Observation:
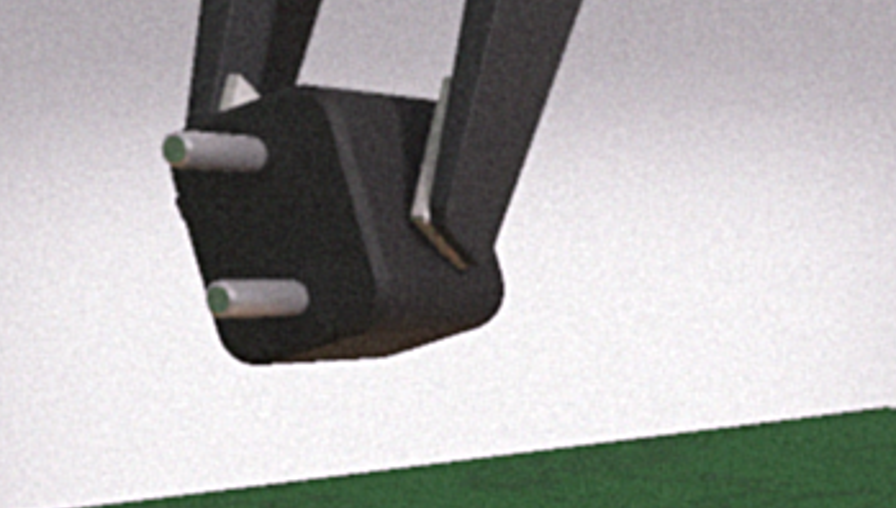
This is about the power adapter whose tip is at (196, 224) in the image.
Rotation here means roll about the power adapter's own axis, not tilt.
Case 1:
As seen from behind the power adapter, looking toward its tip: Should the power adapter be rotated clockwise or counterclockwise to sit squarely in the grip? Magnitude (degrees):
counterclockwise, 18°
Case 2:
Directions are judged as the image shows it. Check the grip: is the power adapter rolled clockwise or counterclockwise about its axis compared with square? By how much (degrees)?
counterclockwise, 18°
